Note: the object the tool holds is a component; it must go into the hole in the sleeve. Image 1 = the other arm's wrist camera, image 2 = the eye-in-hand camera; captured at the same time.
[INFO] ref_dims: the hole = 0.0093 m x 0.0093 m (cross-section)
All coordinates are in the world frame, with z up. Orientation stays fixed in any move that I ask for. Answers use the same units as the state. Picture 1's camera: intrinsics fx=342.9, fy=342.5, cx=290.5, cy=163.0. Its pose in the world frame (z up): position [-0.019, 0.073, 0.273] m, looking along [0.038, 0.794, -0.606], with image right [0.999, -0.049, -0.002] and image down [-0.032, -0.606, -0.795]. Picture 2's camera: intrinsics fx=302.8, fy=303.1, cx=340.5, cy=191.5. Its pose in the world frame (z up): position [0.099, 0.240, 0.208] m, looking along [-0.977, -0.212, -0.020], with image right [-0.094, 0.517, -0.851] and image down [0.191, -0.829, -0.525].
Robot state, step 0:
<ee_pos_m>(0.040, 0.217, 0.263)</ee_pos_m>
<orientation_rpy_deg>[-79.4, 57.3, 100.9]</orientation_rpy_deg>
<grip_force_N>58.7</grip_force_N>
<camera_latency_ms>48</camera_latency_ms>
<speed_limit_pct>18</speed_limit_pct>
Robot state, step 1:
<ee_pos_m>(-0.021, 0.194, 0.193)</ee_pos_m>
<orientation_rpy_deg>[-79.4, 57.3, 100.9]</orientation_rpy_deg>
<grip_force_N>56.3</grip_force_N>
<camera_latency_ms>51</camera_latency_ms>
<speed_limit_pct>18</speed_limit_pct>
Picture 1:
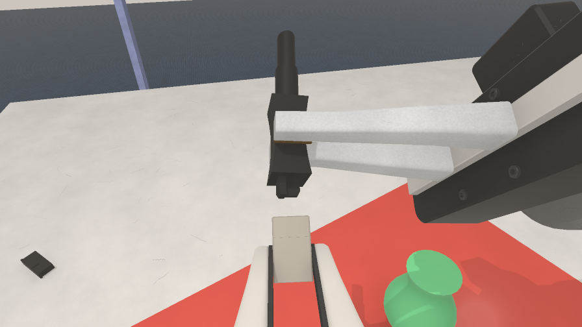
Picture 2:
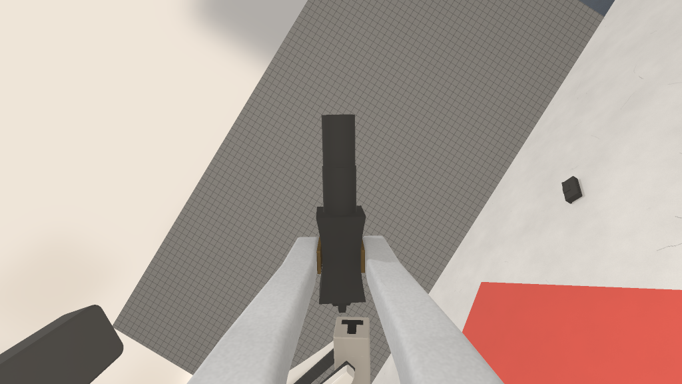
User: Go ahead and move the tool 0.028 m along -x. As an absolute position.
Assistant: (-0.049, 0.194, 0.193)
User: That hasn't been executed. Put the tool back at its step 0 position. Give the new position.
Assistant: (0.040, 0.217, 0.263)
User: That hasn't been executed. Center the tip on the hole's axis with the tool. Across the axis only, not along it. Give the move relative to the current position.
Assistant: (0.000, 0.002, -0.003)
